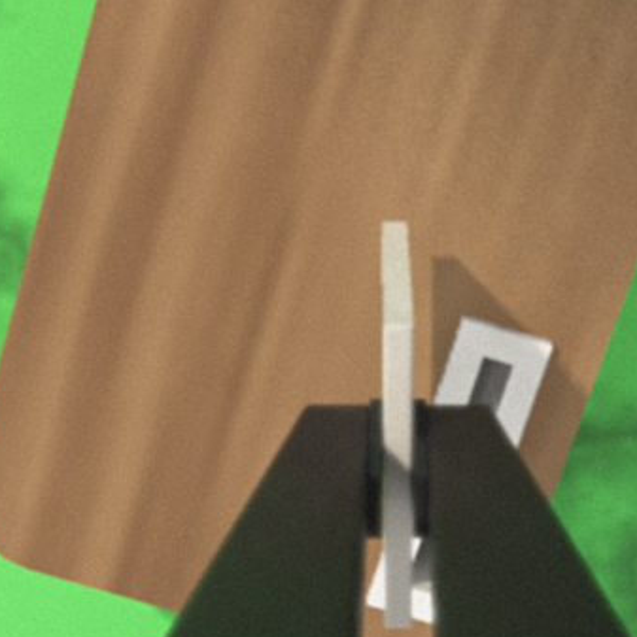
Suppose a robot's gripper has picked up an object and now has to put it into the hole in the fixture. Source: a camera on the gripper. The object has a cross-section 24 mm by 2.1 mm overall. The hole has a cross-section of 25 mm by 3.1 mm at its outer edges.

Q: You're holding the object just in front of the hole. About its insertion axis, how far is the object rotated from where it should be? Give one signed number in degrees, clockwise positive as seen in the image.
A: -18°
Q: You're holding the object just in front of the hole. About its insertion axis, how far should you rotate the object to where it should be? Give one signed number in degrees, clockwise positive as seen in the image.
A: +18°
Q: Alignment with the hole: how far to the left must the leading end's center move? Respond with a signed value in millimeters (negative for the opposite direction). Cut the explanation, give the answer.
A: -5
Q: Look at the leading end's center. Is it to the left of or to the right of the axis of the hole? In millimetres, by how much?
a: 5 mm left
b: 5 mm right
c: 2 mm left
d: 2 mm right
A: a
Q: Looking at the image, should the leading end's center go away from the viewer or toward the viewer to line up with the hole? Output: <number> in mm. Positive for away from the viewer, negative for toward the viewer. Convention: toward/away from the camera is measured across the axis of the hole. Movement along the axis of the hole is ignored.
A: 15
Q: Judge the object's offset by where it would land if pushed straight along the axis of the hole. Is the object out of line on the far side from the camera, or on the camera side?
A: On the camera side, 15 mm.
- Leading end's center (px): (394, 348)
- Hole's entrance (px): (457, 477)
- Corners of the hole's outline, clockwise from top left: (483, 355), (513, 365), (433, 595), (403, 586)
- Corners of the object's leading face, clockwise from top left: (383, 221), (406, 221), (406, 471), (383, 471)
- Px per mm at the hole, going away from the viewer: 9.7
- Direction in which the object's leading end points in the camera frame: [-0.01, -0.26, 0.96]
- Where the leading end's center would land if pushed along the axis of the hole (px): (394, 332)
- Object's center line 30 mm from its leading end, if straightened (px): (394, 469)
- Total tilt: 1 degree
